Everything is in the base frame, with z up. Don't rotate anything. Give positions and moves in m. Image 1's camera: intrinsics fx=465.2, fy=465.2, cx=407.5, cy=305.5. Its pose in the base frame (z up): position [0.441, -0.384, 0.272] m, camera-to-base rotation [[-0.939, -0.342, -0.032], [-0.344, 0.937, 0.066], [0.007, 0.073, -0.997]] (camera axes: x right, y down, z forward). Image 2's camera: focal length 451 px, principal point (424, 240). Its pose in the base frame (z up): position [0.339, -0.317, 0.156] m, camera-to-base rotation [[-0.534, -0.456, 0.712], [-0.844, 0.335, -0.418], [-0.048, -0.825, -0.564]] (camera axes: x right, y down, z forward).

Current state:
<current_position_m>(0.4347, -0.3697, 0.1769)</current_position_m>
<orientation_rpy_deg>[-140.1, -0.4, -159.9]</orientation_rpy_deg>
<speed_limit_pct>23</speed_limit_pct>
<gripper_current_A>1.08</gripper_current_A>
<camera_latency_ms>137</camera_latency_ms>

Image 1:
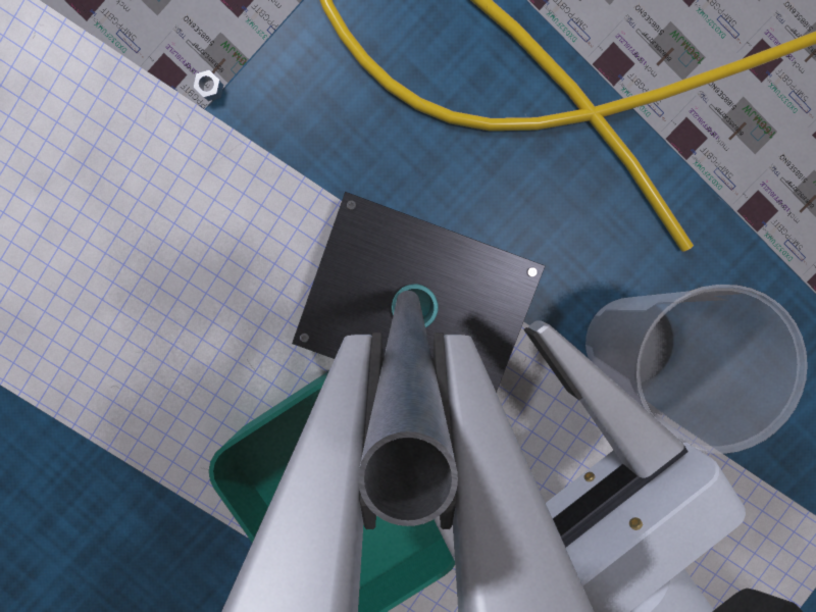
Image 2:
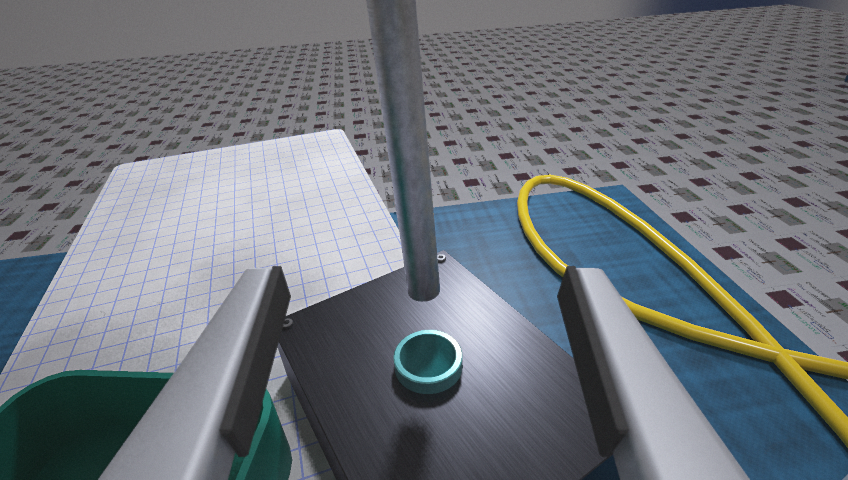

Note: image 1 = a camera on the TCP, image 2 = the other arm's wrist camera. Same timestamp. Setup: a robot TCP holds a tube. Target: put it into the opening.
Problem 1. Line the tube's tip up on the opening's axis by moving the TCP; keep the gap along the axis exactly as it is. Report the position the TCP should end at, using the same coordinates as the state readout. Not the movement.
(0.4297, -0.3668, 0.1769)
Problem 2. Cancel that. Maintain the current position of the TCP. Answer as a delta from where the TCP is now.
(0.0000, 0.0000, 0.0000)
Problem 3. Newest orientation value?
[-140.1, -0.4, -159.9]
